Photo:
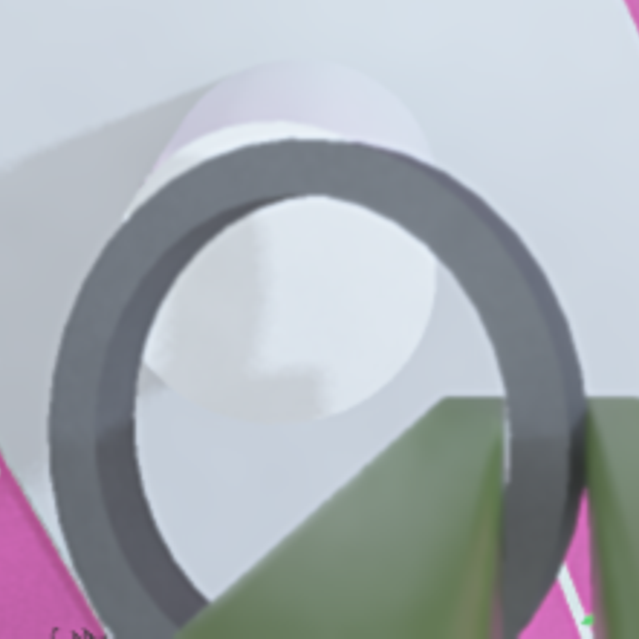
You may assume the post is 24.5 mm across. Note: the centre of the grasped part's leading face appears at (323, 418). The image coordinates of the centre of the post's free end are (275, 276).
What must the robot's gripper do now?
Swing the grasped part's back end 25° to the right and 15° further from the camera, pivoting on its leading end. Shift the grasped part 5.5 mm to the left. Then slide it straight on.
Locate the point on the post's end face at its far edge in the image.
(242, 420)
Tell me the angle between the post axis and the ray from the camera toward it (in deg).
24°
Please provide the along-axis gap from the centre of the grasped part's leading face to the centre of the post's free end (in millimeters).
18.1 mm
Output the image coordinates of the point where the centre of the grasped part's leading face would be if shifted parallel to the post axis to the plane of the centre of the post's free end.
(344, 297)
